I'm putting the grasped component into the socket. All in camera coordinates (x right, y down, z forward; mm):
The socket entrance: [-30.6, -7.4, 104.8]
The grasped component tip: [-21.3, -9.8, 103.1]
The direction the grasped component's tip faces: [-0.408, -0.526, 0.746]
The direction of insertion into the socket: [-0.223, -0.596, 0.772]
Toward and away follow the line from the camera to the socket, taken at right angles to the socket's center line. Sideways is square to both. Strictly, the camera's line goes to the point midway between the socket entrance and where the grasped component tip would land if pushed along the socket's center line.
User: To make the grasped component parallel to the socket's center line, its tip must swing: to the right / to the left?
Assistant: Right
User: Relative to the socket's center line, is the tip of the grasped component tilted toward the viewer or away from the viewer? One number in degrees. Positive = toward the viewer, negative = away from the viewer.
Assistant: -3
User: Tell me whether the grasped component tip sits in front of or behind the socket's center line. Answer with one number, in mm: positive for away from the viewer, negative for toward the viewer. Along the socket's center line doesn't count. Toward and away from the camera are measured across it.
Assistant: -4
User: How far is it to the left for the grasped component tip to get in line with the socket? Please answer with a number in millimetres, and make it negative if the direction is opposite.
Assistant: +9
